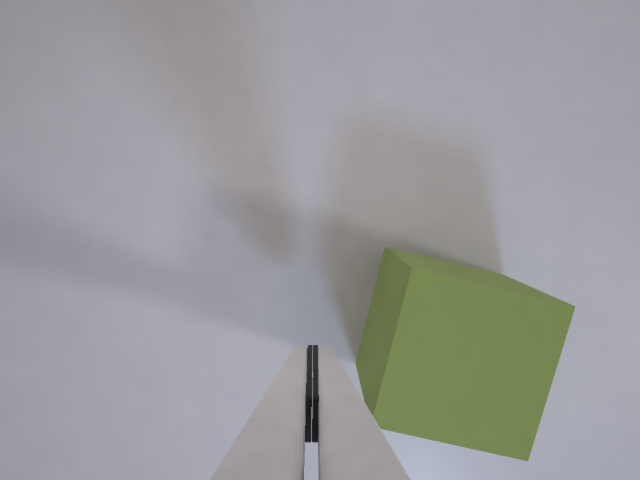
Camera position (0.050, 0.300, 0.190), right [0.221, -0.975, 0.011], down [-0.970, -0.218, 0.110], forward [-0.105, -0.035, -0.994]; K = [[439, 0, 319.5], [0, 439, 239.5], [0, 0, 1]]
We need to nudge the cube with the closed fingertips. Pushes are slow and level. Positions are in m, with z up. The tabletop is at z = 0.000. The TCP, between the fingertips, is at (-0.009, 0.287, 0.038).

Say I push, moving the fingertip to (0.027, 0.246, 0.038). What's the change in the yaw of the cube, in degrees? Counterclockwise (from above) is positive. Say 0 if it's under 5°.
-31

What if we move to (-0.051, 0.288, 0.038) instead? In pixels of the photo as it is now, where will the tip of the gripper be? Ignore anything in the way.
(284, 467)

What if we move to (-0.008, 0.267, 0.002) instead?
(357, 336)
